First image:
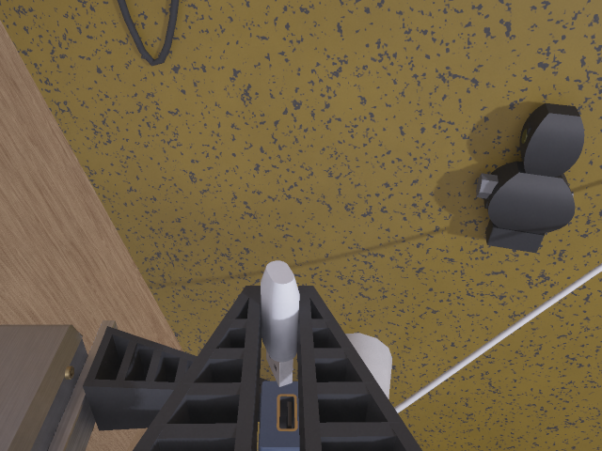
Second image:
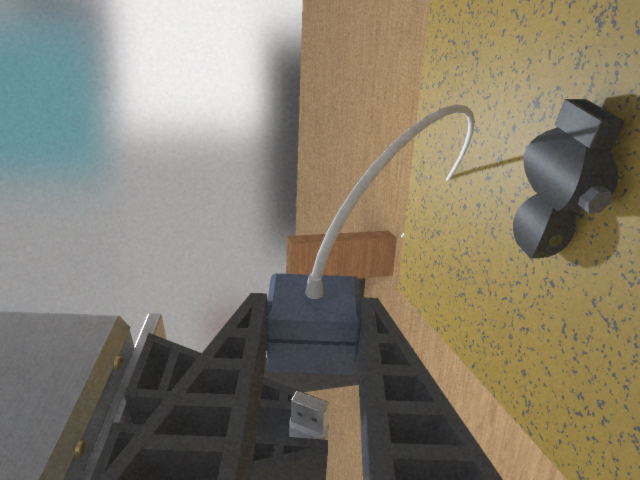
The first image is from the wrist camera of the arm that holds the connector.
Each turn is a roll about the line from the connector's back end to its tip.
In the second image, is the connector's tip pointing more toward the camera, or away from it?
Toward
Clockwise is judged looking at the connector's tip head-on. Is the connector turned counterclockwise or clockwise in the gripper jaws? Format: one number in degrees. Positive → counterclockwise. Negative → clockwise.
-21
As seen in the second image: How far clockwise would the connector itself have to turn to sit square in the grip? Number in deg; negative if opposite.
-21
